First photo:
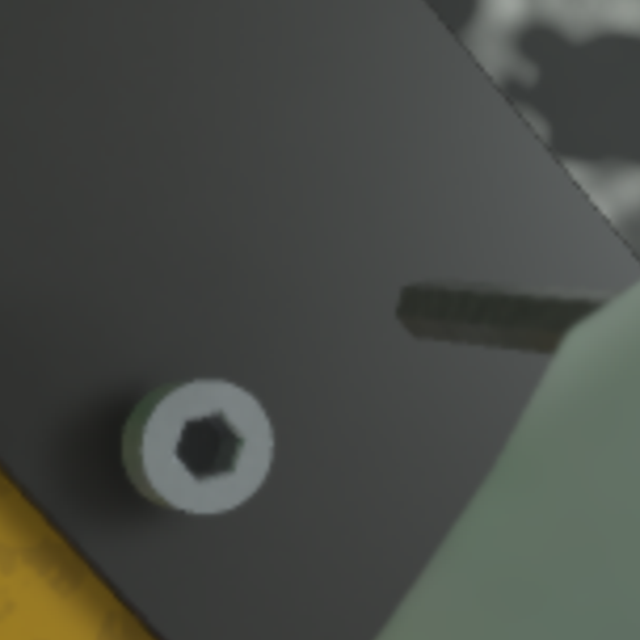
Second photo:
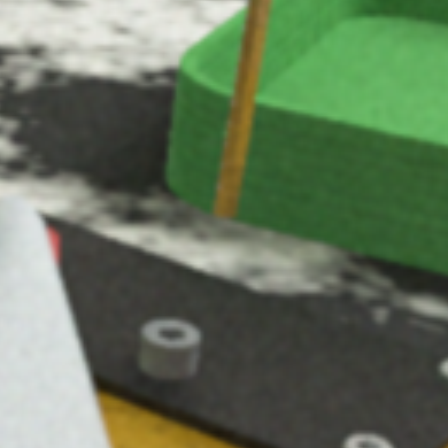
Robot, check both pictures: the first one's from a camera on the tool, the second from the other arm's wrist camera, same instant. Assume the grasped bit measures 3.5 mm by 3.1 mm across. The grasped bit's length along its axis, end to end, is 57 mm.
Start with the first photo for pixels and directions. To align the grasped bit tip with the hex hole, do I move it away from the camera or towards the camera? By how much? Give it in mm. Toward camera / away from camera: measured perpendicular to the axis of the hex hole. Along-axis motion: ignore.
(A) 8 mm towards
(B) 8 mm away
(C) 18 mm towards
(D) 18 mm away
A
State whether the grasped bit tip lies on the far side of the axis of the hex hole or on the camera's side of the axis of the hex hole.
far side
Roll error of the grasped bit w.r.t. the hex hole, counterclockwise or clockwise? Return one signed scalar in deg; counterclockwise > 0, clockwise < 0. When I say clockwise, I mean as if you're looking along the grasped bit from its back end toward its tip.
2
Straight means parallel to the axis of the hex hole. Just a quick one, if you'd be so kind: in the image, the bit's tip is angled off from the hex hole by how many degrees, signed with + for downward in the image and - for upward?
-3°
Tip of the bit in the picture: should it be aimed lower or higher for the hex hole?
lower
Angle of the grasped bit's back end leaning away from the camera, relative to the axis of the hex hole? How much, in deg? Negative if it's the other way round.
1
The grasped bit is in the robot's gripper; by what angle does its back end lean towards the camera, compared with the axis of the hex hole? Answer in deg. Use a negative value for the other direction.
-1
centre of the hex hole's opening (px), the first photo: (208, 446)
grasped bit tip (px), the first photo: (421, 308)
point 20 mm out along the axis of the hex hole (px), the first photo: (304, 455)
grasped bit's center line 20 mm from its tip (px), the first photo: (558, 320)
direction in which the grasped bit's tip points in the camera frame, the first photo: [-0.47, 0.04, 0.88]
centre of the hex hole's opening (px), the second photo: (171, 333)
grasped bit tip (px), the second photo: (224, 214)
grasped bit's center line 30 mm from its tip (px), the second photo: (256, 17)
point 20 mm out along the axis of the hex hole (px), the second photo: (186, 203)
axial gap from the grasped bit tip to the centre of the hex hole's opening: 15 mm
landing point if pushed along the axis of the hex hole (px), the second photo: (213, 305)
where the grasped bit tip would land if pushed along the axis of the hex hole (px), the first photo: (343, 313)
